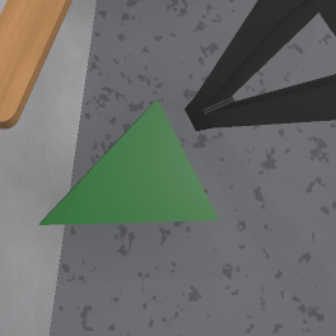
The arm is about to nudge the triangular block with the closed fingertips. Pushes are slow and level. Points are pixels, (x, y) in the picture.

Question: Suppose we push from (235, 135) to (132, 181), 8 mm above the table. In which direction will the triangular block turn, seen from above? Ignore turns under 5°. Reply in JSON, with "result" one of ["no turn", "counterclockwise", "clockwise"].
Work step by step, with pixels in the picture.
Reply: In the picture, it goes mostly left.
The center of mass is at (132, 181).
The push's line passes through the center of mass.
Pushing left, through the center of mass, slides it with almost no turn.
Answer: {"result": "no turn"}
